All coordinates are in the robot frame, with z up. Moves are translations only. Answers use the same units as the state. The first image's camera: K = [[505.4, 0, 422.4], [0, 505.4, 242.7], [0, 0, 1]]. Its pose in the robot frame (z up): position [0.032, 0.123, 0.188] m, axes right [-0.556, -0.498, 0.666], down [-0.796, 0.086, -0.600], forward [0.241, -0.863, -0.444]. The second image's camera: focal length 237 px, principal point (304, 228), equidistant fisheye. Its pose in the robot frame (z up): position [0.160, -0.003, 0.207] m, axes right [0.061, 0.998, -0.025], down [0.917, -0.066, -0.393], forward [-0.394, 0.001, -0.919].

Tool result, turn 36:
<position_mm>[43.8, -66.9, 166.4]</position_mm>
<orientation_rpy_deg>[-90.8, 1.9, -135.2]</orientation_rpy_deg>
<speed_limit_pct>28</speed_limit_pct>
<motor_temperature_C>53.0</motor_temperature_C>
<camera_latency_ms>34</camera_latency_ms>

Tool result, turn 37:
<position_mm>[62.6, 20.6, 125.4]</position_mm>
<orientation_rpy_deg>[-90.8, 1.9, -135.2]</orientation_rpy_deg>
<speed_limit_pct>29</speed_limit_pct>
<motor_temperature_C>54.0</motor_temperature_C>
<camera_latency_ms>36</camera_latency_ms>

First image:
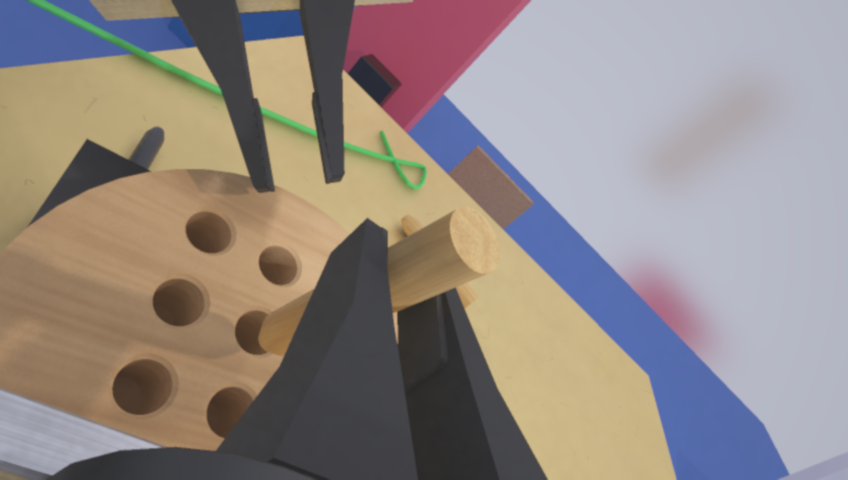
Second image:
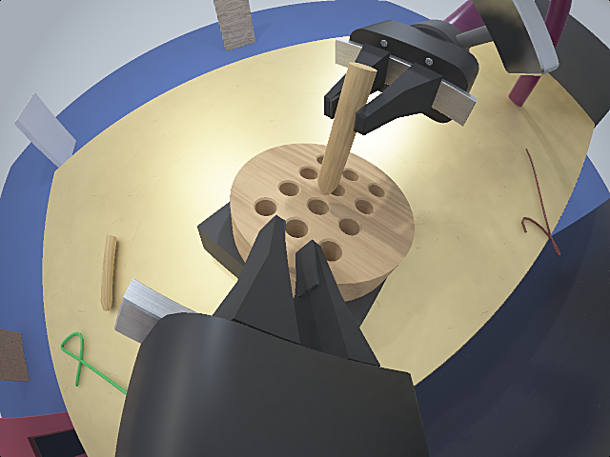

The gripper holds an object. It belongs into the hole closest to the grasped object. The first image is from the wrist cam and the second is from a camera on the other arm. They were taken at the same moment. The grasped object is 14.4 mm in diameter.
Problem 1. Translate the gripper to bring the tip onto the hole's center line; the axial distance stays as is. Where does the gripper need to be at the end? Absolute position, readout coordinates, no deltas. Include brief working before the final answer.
Now at [62.6, 20.6, 125.4]
Move by [4.1, -2.7, 1.6]
x: 62.6 + 4.1 = 66.7
y: 20.6 - 2.7 = 17.9
z: 125.4 + 1.6 = 127.0
Answer: [66.7, 17.9, 127.0]
